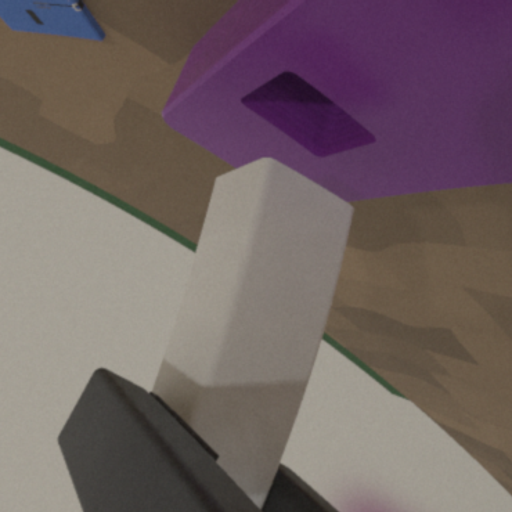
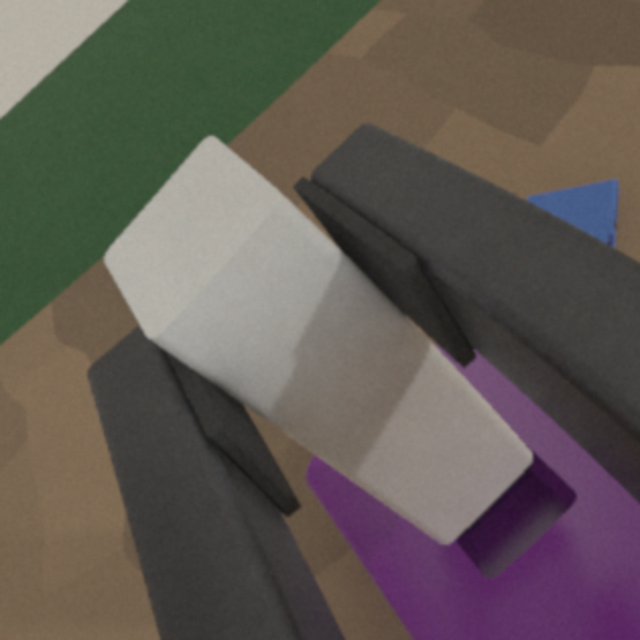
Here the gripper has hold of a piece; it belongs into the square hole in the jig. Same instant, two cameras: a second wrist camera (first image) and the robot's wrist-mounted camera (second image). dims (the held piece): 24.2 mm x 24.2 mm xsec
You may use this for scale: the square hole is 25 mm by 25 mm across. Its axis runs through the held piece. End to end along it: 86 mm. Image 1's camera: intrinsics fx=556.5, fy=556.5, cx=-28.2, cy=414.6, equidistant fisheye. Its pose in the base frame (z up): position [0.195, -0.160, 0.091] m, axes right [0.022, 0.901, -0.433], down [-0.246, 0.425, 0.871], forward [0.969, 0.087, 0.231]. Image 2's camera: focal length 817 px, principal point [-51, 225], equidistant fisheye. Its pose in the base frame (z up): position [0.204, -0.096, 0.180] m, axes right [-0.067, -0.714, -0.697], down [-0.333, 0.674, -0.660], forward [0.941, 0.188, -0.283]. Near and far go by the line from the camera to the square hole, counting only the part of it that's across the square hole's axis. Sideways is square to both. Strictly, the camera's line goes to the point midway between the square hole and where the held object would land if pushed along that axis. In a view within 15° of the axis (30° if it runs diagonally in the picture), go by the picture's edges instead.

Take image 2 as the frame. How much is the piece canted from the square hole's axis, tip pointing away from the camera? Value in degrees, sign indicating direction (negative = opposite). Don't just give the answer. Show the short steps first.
Tip at [458, 464]
50 mm back along its center line: [330, 352]
If it were straight, that would be at [351, 309]
The difference has a component of 18.3 px closer to the camera
At about 4.07 px/mm, that's 18.3 / 4.07 = 4.5 mm
Its back end leans asin(4.5 / 50) = 5° that way, so its tip points farther from the camera
Answer: 5

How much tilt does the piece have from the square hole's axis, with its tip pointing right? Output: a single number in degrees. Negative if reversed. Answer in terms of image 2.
7

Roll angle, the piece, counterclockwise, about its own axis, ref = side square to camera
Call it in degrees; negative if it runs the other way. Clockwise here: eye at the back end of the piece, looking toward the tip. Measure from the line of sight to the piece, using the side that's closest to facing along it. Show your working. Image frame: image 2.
Across its tip, its midline runs from [414, 507] to [501, 419]
Square to the camera, that would run from [417, 511] to [497, 416]
So it's rolled about 6° clockwise
Answer: -6

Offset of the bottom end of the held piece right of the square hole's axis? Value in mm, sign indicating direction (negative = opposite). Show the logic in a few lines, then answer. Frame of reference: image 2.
Tip at [458, 464], square hole at [503, 504]
Gap along the axis ≈ 17.7 mm
Pushed straight in, it lands at [484, 505]
Its miss has a component of 16.9 px left
Scale that way ≈ 4.76 px/mm
Offset = 16.9 / 4.76 = 3.6 mm
Answer: -3.6

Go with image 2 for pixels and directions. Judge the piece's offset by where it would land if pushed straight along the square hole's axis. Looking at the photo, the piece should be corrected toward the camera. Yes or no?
Yes

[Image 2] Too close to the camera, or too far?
Too far.
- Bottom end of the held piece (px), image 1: [283, 192]
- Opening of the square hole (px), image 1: [306, 118]
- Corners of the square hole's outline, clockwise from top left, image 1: [237, 100], [288, 68], [380, 141], [318, 158]
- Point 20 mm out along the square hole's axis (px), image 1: [276, 191]
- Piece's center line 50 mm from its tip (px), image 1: [220, 408]
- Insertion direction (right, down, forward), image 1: [0.43, -0.87, -0.23]
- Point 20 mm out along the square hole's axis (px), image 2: [474, 457]
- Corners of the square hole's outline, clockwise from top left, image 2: [429, 510], [512, 432], [581, 496], [489, 583]
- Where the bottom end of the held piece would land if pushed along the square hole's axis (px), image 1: [309, 129]

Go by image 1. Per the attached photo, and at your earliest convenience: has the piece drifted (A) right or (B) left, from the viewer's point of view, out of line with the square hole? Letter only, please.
A
